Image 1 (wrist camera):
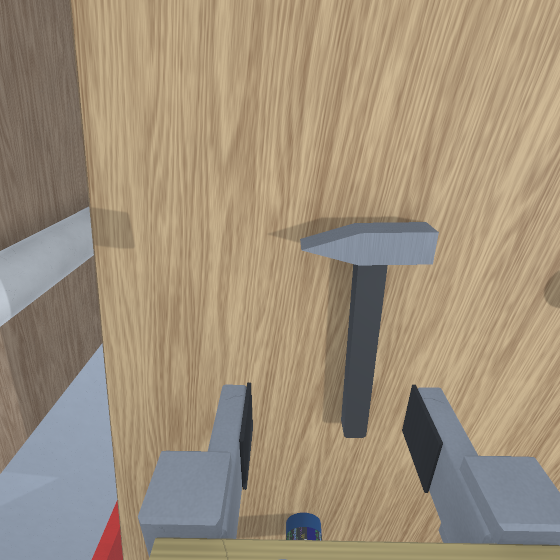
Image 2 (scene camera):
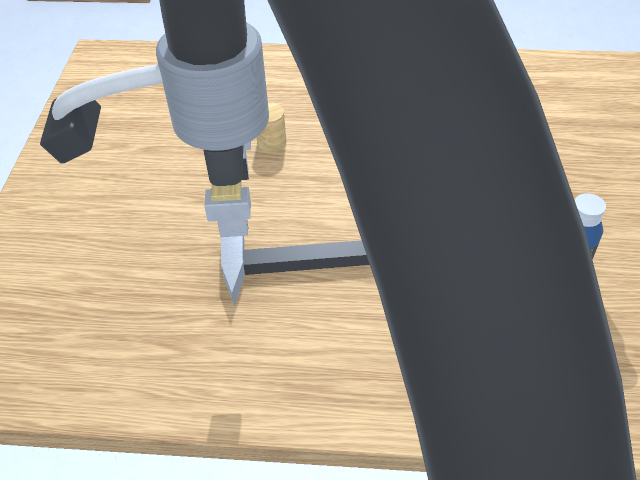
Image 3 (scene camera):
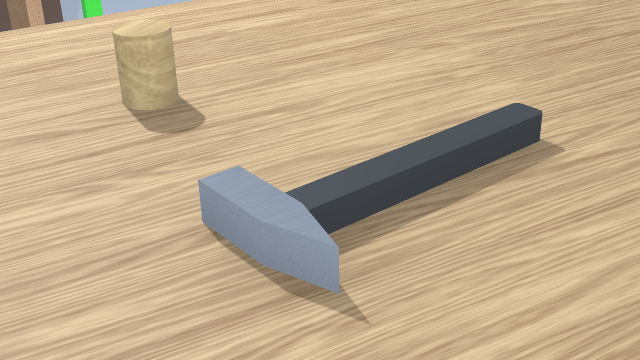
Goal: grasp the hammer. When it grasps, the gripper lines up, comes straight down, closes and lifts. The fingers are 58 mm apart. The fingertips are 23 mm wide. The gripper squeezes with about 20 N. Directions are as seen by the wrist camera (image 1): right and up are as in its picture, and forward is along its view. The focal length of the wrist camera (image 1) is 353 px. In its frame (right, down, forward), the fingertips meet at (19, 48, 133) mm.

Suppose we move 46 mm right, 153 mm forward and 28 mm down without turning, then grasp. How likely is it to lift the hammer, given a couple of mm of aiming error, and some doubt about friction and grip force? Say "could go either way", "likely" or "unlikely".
could go either way

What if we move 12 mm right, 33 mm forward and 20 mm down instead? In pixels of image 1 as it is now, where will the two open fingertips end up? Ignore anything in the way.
(283, 422) and (406, 424)

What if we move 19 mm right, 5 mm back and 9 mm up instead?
(302, 384) and (462, 387)

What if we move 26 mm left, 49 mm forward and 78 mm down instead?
(209, 523) and (321, 525)
